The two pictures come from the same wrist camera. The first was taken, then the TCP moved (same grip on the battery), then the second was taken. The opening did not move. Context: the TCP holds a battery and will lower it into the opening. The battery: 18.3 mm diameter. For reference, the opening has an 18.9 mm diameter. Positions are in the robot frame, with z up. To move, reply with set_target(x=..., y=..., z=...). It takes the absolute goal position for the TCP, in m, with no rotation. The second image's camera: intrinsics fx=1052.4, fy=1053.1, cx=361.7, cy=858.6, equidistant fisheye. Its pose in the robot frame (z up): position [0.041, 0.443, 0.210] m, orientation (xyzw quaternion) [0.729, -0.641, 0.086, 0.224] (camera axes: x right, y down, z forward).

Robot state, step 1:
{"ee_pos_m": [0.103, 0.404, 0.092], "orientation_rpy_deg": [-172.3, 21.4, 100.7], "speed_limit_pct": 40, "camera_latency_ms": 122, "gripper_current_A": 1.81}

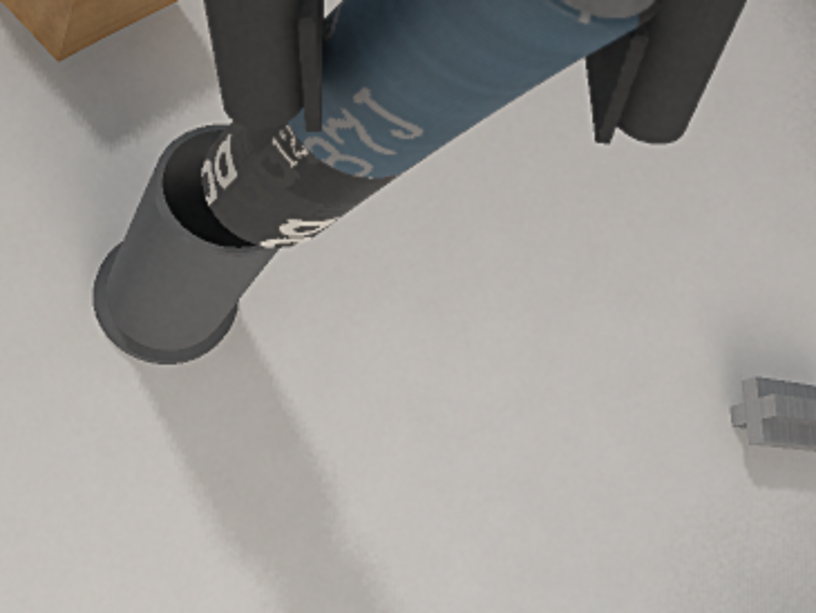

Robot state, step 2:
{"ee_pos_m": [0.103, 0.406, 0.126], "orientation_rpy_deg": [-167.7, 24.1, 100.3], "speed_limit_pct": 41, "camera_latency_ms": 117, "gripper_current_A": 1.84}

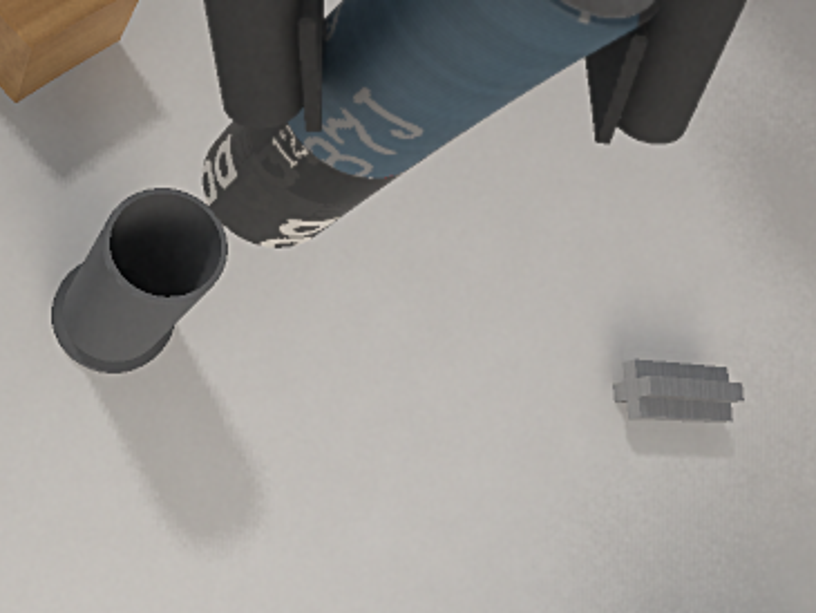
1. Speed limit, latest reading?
41%
